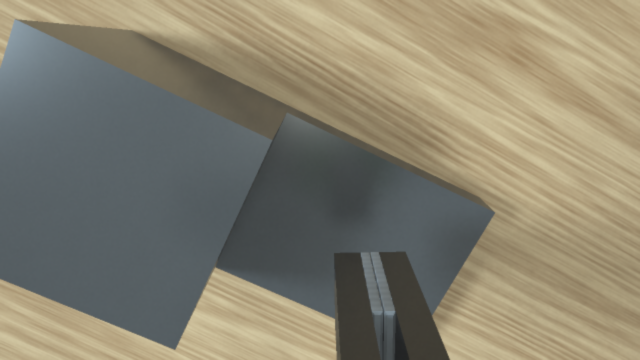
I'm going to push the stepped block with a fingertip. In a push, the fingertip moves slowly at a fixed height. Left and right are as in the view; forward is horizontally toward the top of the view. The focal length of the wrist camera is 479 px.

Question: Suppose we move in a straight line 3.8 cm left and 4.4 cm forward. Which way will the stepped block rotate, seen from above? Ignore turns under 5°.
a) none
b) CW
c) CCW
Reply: c
